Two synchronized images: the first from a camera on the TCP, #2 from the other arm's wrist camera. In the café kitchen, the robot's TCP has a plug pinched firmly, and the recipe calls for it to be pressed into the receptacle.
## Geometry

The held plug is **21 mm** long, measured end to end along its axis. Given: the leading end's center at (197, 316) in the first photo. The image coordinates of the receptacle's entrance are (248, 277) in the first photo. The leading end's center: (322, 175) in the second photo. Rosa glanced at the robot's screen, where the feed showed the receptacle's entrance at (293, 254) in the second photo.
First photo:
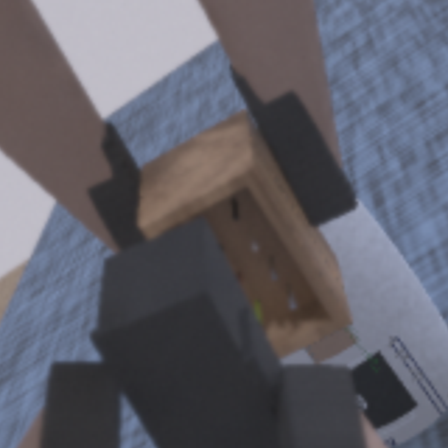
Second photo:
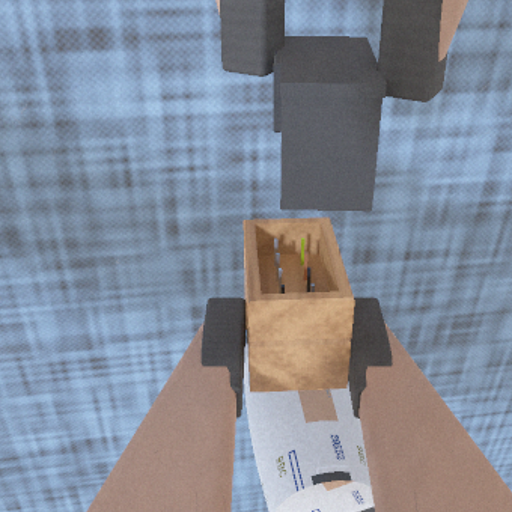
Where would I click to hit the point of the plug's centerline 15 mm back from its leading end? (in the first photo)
(199, 379)
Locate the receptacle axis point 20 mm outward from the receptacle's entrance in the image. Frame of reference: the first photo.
(256, 347)
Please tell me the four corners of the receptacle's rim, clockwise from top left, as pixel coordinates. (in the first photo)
(161, 231), (246, 185), (332, 320), (250, 361)
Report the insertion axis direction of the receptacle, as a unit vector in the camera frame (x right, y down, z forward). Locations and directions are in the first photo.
[-0.02, -0.47, 0.88]
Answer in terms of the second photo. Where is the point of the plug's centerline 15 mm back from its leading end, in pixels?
(326, 92)
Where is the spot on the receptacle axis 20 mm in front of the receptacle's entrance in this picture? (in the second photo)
(295, 166)
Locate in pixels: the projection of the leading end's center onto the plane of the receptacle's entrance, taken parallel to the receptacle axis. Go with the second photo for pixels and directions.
(317, 281)
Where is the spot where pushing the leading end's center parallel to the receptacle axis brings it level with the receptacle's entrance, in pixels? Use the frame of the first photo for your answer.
(194, 238)
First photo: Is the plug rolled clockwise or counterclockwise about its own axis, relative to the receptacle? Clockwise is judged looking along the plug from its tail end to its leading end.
clockwise
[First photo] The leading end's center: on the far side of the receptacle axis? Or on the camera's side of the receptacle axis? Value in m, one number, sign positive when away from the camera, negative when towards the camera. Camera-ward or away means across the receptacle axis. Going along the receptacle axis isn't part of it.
-0.0074
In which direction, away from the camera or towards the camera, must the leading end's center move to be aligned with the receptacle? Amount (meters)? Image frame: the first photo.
0.0074 m away
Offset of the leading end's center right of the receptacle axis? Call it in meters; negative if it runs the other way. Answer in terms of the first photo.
-0.0078
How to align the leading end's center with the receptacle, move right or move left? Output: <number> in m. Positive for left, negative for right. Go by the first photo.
-0.0078
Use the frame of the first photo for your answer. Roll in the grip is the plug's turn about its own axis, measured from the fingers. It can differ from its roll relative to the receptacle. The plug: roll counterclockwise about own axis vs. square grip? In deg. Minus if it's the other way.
+27.0
